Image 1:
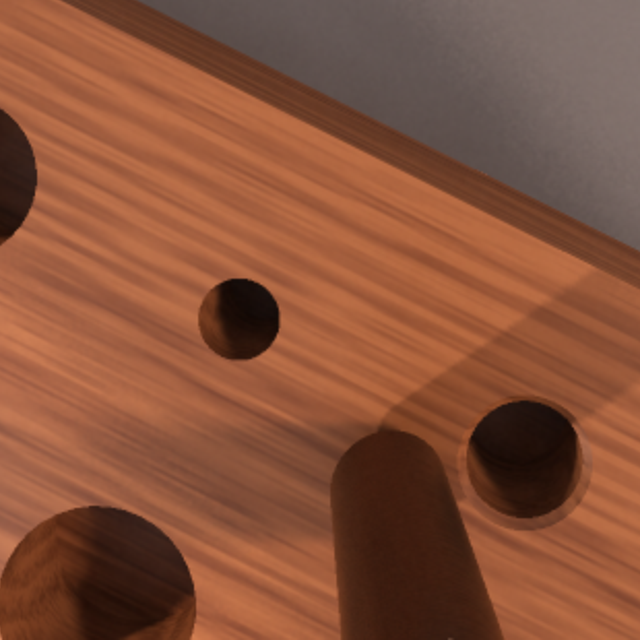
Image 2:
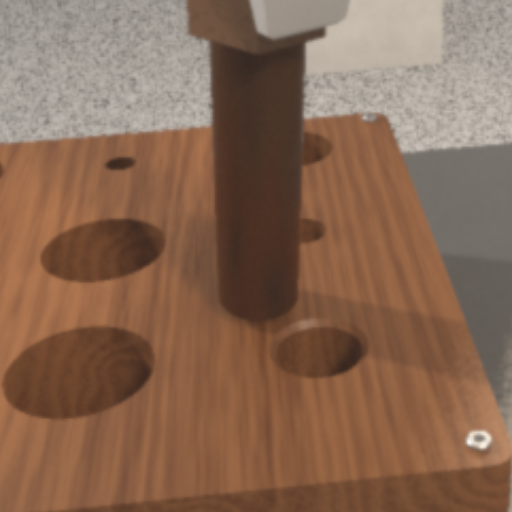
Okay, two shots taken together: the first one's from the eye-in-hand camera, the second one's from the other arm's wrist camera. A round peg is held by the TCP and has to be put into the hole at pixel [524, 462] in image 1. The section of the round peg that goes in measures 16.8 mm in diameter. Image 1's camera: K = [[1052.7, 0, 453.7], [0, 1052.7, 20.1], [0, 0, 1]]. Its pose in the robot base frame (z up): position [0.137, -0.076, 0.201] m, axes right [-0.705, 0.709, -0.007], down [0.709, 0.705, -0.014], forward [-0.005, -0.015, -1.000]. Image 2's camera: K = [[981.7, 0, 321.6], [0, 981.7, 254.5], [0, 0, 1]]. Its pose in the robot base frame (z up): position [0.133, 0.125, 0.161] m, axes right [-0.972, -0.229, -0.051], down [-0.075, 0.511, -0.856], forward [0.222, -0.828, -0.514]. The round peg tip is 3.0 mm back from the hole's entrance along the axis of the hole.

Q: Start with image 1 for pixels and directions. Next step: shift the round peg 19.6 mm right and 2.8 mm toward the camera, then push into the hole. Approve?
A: No. Swing the round peg's rear end 9° left, pivoting on its tip. Then make that move, and guide it straight in.
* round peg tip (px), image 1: [388, 489]
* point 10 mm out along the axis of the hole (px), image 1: [529, 492]
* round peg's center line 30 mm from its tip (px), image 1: [411, 598]
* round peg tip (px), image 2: [258, 294]
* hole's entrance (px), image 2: [318, 346]
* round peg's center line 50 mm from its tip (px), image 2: [257, 80]
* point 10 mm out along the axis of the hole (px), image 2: [316, 304]
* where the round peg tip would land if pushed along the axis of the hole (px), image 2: [259, 305]
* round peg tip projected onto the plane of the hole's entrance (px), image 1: [390, 480]

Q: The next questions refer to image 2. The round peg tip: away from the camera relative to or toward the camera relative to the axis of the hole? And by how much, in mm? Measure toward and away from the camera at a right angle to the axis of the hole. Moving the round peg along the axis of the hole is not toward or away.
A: away, 16.3 mm

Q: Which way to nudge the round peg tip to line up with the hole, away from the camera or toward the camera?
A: toward
